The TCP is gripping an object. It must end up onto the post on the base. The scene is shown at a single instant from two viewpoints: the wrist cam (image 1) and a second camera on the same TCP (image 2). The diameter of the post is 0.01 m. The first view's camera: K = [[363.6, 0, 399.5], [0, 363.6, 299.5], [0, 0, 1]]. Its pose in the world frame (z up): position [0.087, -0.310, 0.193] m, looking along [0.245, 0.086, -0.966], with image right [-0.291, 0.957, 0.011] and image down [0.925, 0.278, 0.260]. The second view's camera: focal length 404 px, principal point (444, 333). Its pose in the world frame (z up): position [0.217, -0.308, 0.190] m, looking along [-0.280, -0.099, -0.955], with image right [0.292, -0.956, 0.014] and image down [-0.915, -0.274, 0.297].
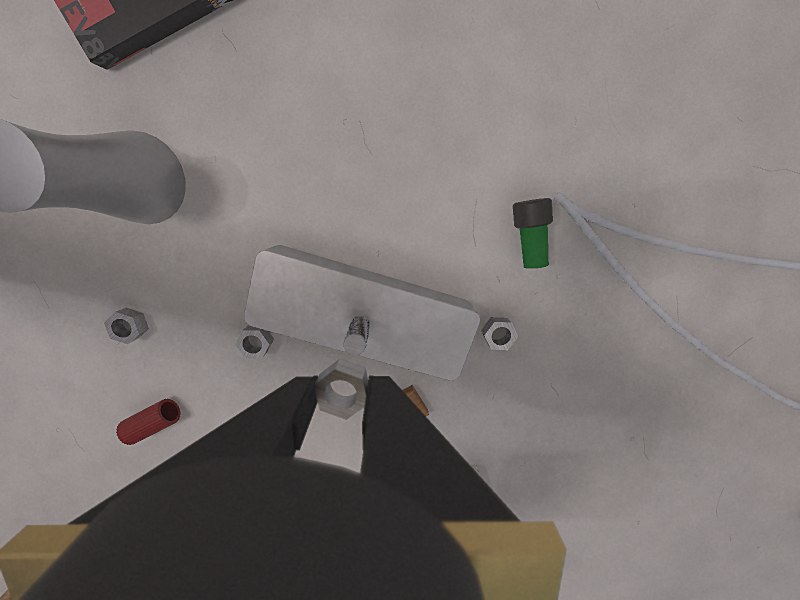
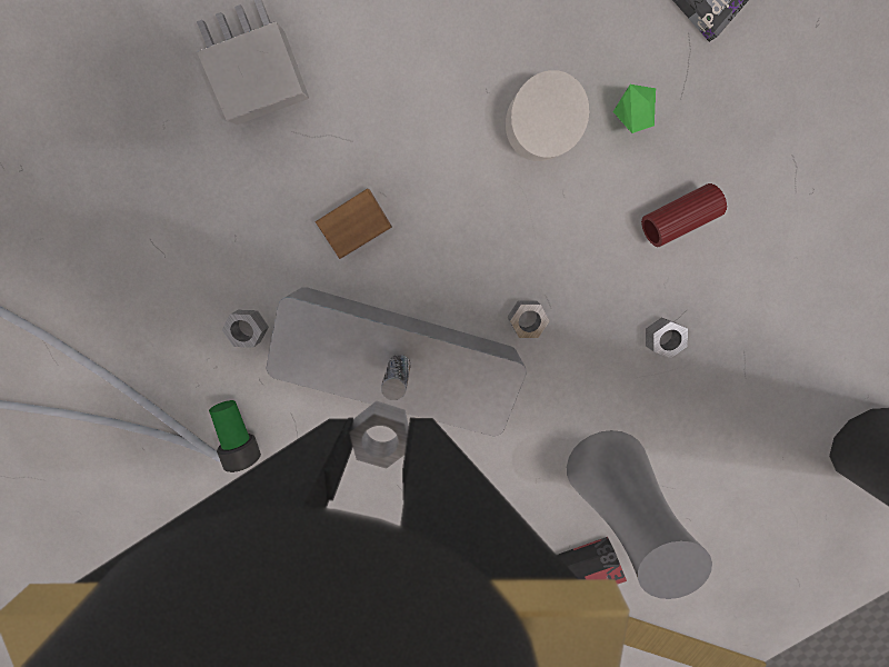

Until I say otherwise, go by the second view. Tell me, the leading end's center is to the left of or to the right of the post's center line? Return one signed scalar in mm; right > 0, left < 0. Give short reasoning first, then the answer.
Leading end at (382, 426), post at (393, 389)
Gap along the axis ≈ 30.3 mm
Pushed straight on, it lands at (393, 385)
Its miss has a component of 1.2 px left
Scale that way ≈ 2.62 px/mm
Offset = 1.2 / 2.62 = 0.5 mm
Answer: -0.5

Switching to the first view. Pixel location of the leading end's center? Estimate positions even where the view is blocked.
(345, 382)

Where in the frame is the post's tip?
(354, 345)

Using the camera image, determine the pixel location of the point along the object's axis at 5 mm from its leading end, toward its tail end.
(342, 389)

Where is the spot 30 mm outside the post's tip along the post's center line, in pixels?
(345, 378)

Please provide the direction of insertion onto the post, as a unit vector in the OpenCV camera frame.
[-0.01, -0.26, 0.97]

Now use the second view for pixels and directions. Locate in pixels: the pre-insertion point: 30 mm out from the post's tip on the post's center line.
(383, 430)

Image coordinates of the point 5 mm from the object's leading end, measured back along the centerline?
(381, 435)

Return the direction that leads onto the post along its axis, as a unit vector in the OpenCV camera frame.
[-0.01, -0.30, 0.95]

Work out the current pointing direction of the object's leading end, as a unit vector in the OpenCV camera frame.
[-0.06, -0.29, 0.95]

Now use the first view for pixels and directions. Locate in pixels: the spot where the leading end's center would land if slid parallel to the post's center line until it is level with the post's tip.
(354, 348)
